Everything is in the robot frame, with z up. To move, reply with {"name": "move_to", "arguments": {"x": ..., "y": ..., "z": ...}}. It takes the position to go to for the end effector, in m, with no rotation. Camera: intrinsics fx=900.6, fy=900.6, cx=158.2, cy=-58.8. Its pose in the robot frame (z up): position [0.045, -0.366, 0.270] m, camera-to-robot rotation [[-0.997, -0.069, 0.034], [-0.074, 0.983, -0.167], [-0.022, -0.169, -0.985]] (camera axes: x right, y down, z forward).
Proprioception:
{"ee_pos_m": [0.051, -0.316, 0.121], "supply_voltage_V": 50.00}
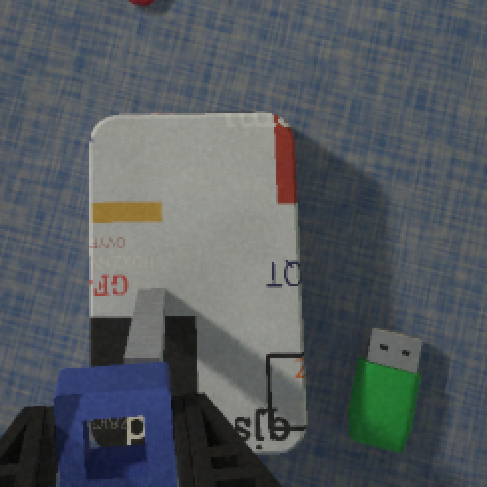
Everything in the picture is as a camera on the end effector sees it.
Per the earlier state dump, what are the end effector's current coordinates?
[0.051, -0.316, 0.121]
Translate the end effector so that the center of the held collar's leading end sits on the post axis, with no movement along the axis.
{"name": "move_to", "arguments": {"x": 0.048, "y": -0.312, "z": 0.121}}
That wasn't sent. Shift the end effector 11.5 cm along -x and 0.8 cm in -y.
{"name": "move_to", "arguments": {"x": -0.064, "y": -0.324, "z": 0.121}}
